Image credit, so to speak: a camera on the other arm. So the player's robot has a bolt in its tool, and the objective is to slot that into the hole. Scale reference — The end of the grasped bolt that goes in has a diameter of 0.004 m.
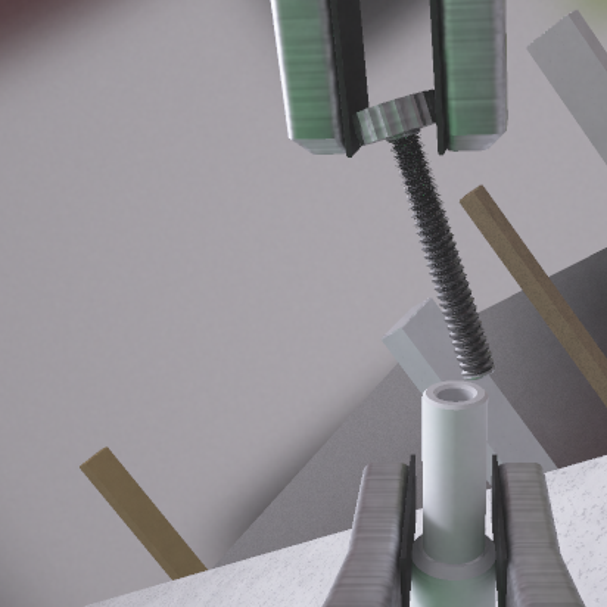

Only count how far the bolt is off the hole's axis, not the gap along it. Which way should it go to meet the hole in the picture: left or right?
Left
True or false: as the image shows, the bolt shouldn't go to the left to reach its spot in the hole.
False
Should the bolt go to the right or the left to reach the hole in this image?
The left
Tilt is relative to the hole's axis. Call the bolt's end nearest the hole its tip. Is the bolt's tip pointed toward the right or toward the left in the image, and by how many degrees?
Toward the right, 18°
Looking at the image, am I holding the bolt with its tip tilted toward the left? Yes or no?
No
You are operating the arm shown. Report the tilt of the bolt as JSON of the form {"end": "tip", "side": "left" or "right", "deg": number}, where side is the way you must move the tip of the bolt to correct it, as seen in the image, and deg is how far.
{"end": "tip", "side": "left", "deg": 18}
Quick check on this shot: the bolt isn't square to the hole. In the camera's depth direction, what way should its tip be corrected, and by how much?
Away from the camera, 3°
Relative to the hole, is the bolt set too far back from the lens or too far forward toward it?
Too far forward toward the lens, 5.1 mm.
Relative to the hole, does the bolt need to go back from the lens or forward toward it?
Back from the lens, 5.1 mm.
